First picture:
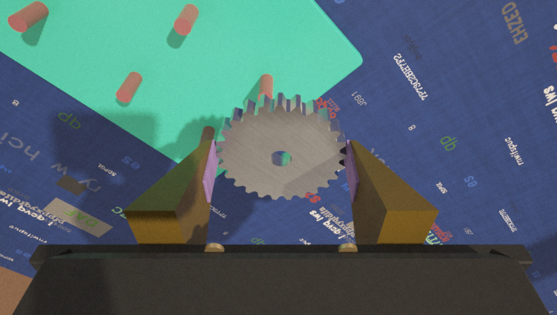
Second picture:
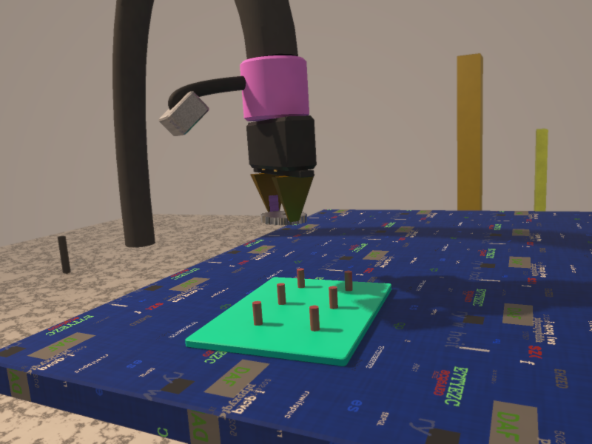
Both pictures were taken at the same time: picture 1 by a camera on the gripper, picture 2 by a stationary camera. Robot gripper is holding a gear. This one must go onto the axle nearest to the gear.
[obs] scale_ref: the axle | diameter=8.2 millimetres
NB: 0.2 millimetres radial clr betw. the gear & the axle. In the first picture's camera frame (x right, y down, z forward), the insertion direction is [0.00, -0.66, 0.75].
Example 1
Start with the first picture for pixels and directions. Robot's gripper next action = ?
Swing the gear's tail end 2.4° toward the camera, pivoting on its leading end. Move the gear 8.2 mm left and 12.3 mm away from the camera. Then guide it straight on.
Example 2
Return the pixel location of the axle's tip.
[265, 98]
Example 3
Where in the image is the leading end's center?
[281, 145]
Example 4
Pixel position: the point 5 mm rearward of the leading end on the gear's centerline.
[281, 154]
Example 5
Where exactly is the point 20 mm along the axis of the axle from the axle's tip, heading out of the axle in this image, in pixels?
[264, 119]
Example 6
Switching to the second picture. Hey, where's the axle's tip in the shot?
[300, 269]
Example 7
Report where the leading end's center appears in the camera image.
[284, 221]
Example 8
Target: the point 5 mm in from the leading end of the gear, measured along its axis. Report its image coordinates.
[284, 216]
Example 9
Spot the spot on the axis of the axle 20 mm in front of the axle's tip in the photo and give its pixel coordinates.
[299, 251]
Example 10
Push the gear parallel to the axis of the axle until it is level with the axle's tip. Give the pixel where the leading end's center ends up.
[287, 269]
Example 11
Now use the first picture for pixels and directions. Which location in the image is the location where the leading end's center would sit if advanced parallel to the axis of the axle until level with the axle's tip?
[281, 78]
